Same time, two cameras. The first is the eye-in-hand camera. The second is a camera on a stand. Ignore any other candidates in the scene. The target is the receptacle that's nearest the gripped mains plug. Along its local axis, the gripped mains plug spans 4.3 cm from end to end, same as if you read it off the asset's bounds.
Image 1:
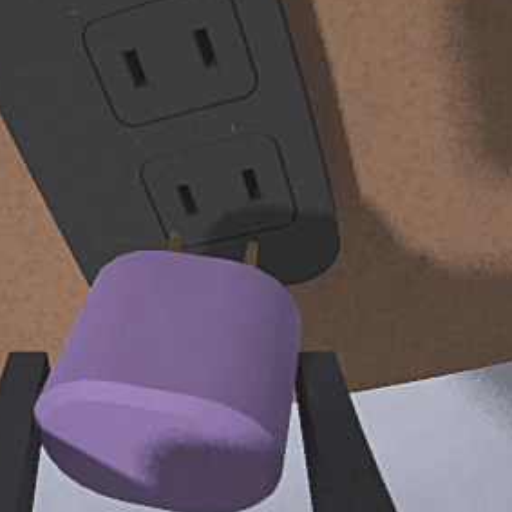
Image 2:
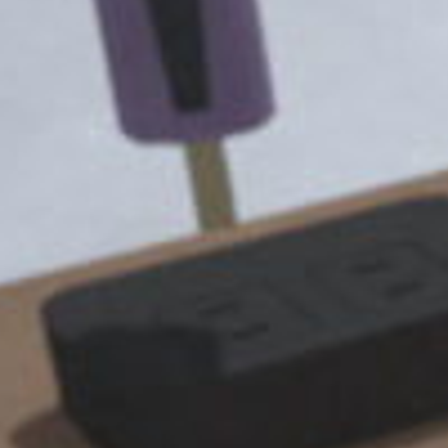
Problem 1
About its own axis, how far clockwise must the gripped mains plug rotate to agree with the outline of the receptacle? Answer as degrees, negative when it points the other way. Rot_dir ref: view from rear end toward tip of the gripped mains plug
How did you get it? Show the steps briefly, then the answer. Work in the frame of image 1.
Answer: Across its tip, its midline runs from (172,245) to (256,256)
Matched to the receptacle, that would run from (175,256) to (255,245)
So it's rolled about 19° clockwise
=> -19
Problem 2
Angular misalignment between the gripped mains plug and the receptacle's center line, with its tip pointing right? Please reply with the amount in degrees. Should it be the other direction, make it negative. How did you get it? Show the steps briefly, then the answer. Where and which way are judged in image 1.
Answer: Tip at (214,251)
30 mm back along its center line: (175,385)
If it were straight, that would be at (201,387)
The difference has a component of 26.8 px left
At about 7.46 px/mm, that's 26.8 / 7.46 = 3.6 mm
Its rear end leans asin(3.6 / 30) = 7° that way, so its tip points right
=> 7
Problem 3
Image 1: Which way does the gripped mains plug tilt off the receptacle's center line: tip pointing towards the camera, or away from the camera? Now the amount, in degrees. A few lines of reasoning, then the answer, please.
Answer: Tip at (214,251)
30 mm back along its center line: (175,385)
If it were straight, that would be at (201,387)
The difference has a component of 1.8 px away from the camera
At about 4.89 px/mm, that's 1.8 / 4.89 = 0.4 mm
Its rear end leans asin(0.4 / 30) = 1° that way, so its tip points towards the camera
=> towards, 1°
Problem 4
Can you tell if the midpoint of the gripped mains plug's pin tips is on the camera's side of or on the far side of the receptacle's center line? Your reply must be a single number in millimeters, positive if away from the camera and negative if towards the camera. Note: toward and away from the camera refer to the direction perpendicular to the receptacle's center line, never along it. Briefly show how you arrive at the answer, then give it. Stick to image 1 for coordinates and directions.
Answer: Image 1: tip at (214,251), receptacle at (219,193)
Image 2: tip at (218,219), receptacle at (235,320)
Let g be the gap along the axis, d the offset away from image 1's camera, and s the offset to the right in image 1
s ≈ 0.0 mm
In image 1 it looks 9.6 mm out along the axis: 0.54 g + 0.84 d = 9.6
In image 2 it looks 16.7 mm out along the axis: 0.92 g + 0.02 d - 0.38 s = 16.7
Solving: g = 18.2 mm, d = -0.2 mm
=> -0.2
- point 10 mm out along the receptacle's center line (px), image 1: (216,224)
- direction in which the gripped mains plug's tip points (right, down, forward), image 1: [0.21, -0.61, 0.76]
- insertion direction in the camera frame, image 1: [0.10, -0.62, 0.78]
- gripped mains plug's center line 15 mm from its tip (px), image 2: (201,129)
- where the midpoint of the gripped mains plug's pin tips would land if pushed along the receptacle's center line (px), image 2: (236,319)
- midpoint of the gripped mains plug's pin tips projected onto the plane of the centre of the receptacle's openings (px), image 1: (219,192)
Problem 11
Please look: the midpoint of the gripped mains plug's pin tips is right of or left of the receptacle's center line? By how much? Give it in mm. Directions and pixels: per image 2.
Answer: right, 0.2 mm
